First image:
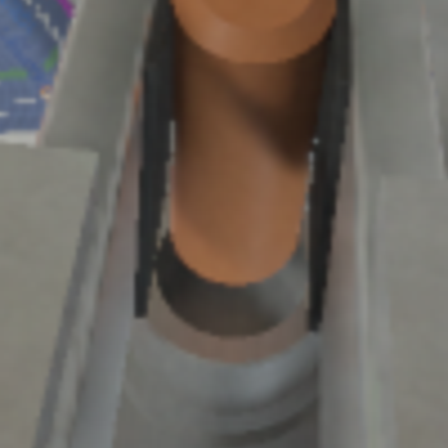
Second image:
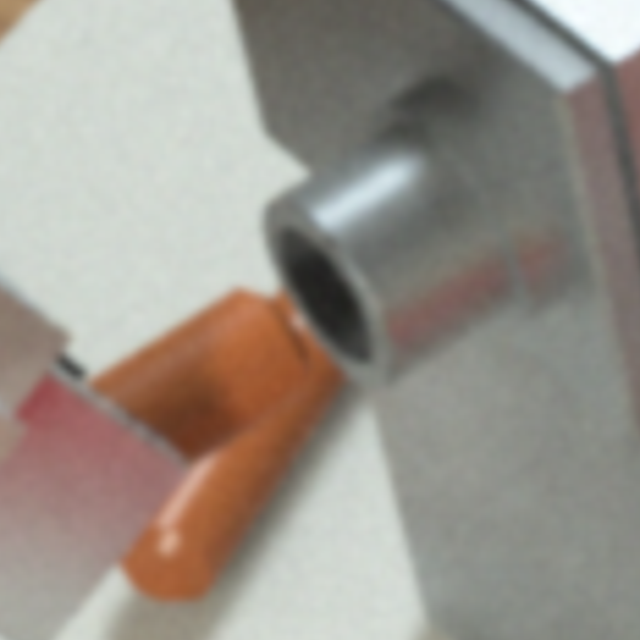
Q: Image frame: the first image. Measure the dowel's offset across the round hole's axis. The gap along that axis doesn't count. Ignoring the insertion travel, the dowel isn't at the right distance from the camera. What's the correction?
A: Bring it closer to the camera.
